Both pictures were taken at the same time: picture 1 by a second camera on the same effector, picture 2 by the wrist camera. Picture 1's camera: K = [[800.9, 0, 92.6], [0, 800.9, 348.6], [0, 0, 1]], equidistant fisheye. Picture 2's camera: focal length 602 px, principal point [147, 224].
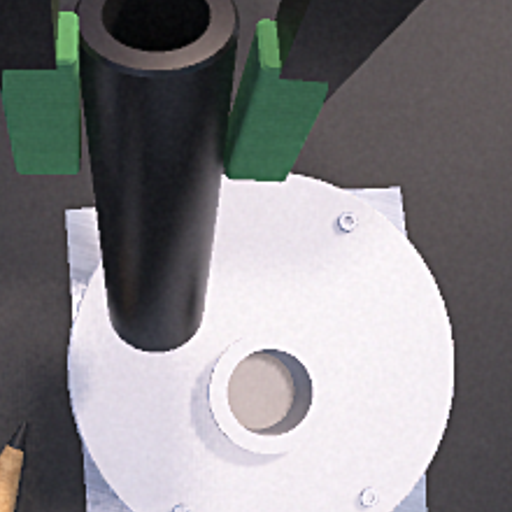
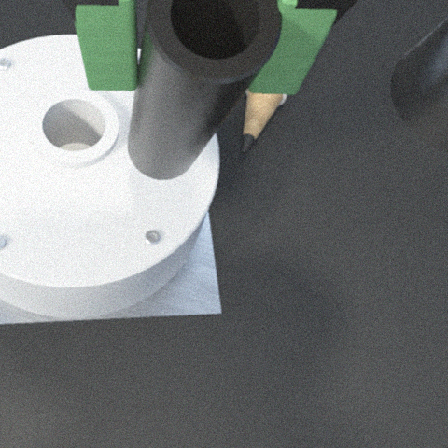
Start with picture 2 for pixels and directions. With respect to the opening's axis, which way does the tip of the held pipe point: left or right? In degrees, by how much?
0°

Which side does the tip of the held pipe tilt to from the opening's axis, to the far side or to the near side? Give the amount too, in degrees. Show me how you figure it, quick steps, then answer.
Tip at [162, 145]
50 mm back along its center line: [183, 93]
If it were straight, that would be at [185, 24]
The difference has a component of 60.2 px to the near side
At about 3.49 px/mm, that's 60.2 / 3.49 = 17.2 mm
Its rear end leans asin(17.2 / 50) = 20° that way, so its tip points to the far side
Answer: far side, 20°

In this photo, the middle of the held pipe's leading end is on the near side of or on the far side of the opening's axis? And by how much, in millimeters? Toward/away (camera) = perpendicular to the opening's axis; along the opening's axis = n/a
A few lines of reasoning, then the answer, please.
Tip at [162, 145], opening at [74, 124]
Gap along the axis ≈ 19.0 mm
Pushed straight in, it lands at [156, 176]
Its miss has a component of 47.0 px to the near side
Scale that way ≈ 2.53 px/mm
Offset = 47.0 / 2.53 = 18.6 mm
Answer: near side, 18.6 mm
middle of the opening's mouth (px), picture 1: [270, 392]
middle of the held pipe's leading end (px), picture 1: [156, 308]
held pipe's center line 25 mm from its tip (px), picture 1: [156, 253]
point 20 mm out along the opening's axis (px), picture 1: [282, 394]
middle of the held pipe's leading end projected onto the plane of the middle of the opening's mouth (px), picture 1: [156, 314]
